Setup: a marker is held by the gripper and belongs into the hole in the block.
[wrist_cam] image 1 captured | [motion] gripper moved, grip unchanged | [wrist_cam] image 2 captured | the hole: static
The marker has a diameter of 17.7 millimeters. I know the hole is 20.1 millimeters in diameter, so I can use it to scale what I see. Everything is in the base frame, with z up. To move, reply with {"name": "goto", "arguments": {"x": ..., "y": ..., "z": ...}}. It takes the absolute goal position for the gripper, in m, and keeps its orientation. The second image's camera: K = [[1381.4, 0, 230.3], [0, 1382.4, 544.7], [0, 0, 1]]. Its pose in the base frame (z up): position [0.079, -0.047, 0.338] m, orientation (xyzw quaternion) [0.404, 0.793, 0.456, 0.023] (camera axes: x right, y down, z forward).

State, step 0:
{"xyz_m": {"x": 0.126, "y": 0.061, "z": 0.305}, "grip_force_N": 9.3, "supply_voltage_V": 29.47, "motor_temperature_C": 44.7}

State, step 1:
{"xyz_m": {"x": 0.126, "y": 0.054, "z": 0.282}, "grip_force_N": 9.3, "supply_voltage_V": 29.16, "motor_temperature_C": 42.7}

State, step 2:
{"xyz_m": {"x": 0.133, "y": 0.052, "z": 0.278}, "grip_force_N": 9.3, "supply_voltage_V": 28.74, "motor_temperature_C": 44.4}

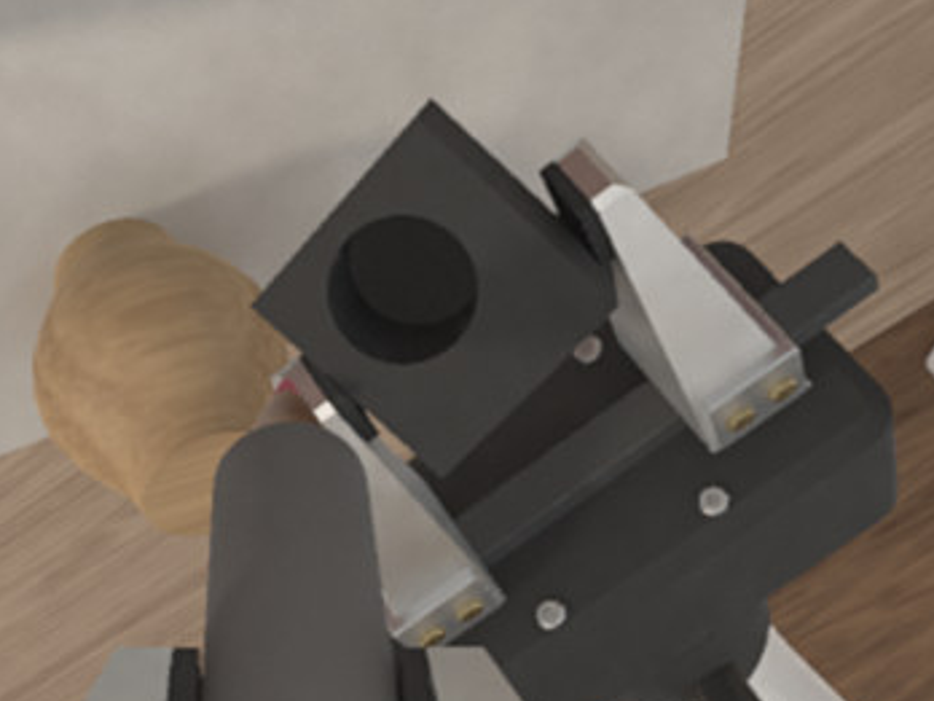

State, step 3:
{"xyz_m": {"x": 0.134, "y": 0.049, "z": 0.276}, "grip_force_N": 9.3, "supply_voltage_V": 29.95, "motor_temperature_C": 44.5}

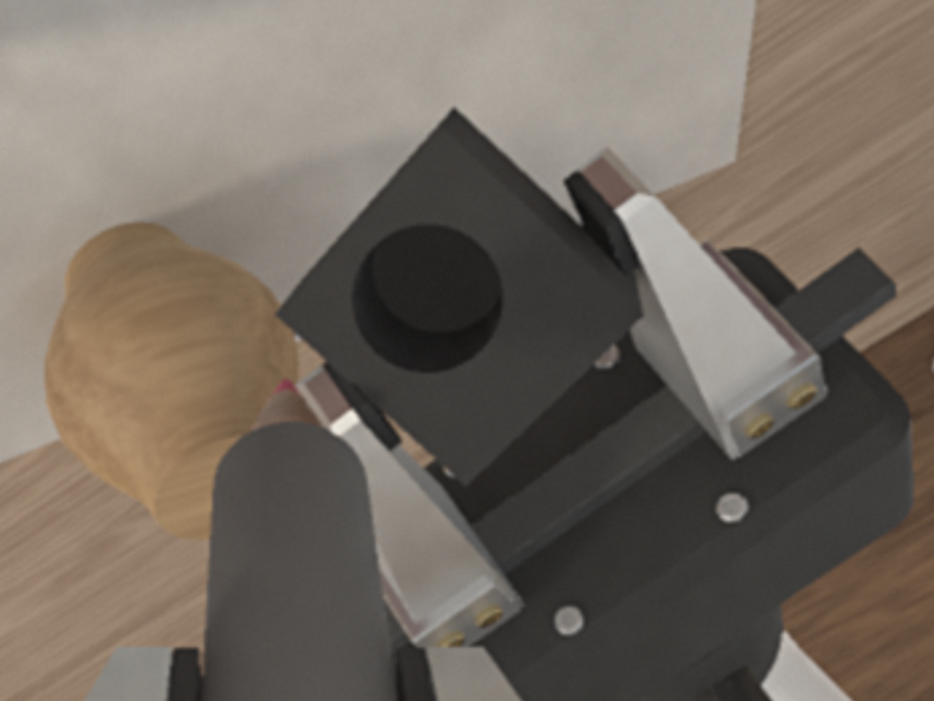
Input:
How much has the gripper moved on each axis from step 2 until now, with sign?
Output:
{"x": 0.001, "y": -0.003, "z": -0.002}

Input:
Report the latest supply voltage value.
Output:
29.95 V

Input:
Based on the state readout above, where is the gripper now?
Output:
{"x": 0.134, "y": 0.049, "z": 0.276}
